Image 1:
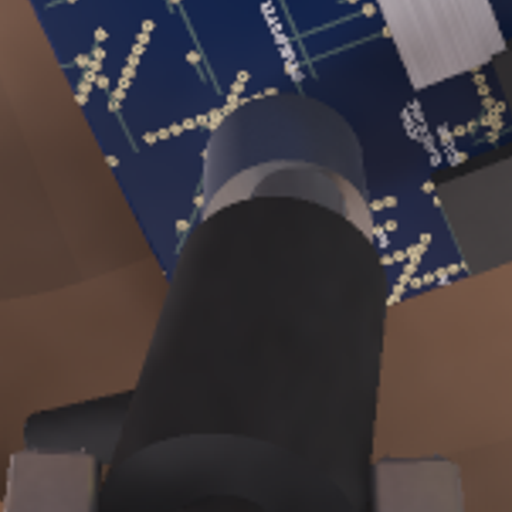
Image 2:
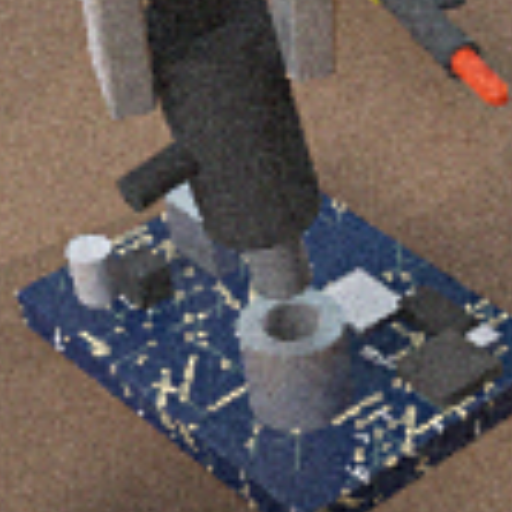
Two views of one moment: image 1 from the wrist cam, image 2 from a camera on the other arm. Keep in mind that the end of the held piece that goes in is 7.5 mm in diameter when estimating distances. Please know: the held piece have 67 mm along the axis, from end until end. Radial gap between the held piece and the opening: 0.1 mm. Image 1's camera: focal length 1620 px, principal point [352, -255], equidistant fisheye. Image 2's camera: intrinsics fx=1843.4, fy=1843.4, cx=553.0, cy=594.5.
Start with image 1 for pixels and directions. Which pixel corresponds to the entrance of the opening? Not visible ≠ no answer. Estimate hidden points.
[287, 236]

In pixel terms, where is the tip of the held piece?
[298, 207]

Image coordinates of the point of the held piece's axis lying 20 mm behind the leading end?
[267, 352]

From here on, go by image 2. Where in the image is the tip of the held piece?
[284, 281]

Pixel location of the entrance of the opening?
[291, 321]

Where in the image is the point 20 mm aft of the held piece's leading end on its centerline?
[245, 156]

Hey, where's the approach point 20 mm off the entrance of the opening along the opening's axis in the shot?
[273, 189]

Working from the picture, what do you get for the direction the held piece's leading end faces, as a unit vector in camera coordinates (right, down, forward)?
[0.12, 0.61, 0.78]

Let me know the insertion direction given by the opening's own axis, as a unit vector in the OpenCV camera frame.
[0.00, 0.67, 0.75]

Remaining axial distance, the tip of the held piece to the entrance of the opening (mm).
3.0 mm

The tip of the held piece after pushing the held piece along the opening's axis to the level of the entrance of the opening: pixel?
[287, 300]

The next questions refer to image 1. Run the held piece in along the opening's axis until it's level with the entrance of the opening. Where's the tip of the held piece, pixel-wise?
[297, 189]

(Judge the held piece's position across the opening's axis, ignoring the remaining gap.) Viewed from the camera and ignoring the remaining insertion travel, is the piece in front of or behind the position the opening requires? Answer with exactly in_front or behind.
in_front

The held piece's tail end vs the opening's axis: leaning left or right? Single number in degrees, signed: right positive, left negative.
-8

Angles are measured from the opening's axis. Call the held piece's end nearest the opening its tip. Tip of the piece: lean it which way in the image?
Left
